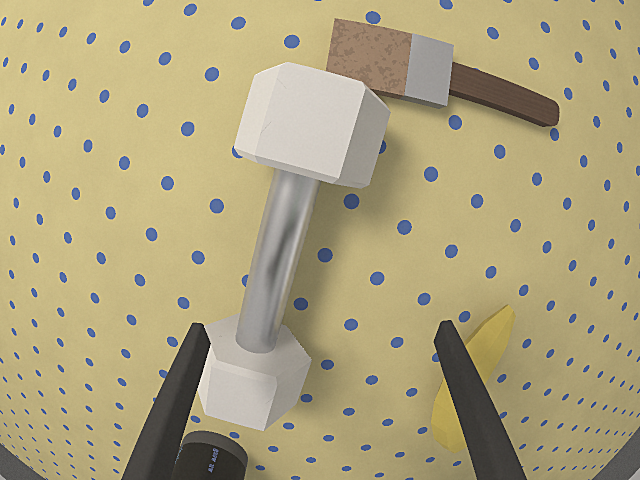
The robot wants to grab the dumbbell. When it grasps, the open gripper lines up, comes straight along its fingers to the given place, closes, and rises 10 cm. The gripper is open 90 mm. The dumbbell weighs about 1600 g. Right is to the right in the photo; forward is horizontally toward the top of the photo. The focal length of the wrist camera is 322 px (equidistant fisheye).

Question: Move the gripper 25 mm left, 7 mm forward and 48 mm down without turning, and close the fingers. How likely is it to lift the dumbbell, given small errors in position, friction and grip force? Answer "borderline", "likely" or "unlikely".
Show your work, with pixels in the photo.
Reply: Open fingertips: (191, 274) and (361, 274)
Their height above the table: 37 mm
Way in: clear.
The fingers overlap it by 8 mm from their tips.
They meet a corner or a slope.
That's too steep for friction to hold.
Answer: unlikely

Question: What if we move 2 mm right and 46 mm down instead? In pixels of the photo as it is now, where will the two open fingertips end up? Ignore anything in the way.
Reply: (239, 289) and (412, 287)

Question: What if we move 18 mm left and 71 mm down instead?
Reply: (217, 272) and (368, 271)
